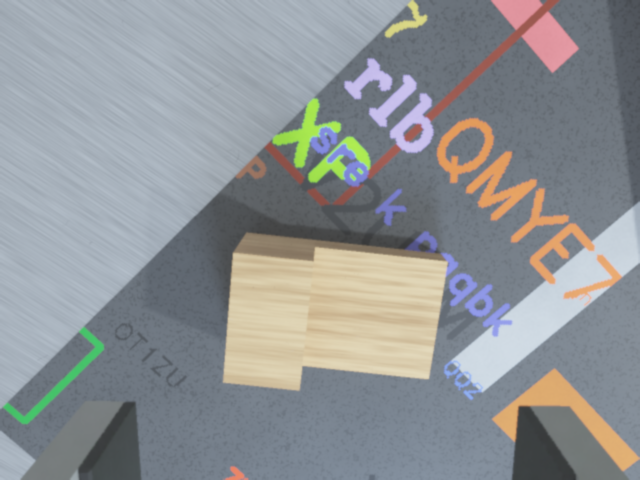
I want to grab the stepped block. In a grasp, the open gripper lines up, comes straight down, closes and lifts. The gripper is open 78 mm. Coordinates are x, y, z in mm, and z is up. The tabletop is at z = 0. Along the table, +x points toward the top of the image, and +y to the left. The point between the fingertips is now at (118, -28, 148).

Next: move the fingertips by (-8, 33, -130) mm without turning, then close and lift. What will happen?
It's held firmly, and lifts cleanly.
